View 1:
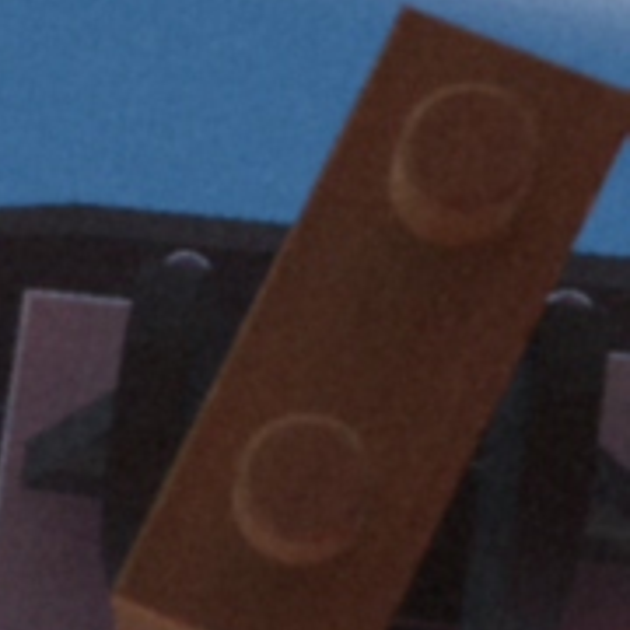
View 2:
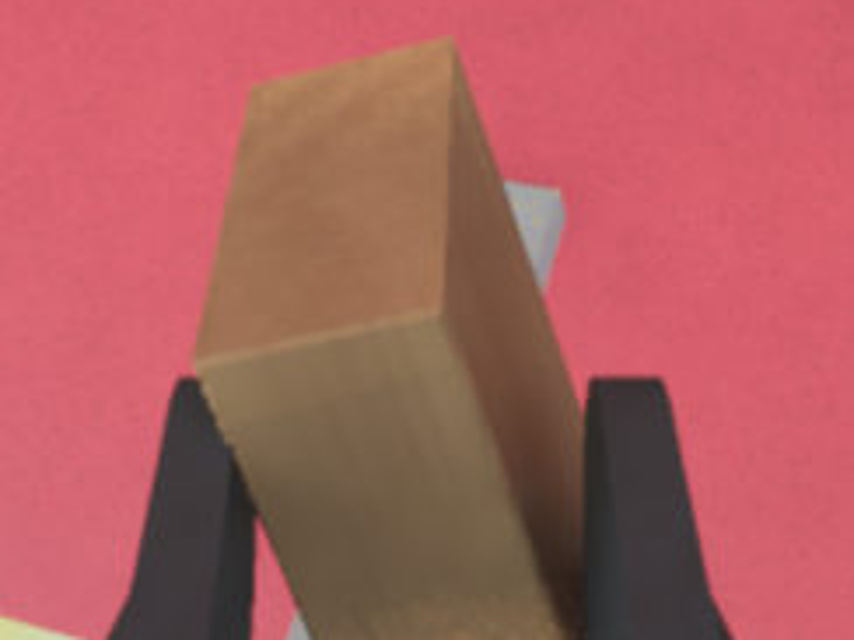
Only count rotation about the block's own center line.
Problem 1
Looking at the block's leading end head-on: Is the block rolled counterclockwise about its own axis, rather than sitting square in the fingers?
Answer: no
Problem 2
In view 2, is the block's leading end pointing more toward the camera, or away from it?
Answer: away
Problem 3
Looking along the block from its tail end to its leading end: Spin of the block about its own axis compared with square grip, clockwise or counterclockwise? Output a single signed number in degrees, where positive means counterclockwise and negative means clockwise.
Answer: 17
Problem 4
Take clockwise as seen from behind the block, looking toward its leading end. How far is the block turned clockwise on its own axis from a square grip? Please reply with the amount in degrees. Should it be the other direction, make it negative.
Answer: -17
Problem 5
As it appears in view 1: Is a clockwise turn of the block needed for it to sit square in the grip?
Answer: no
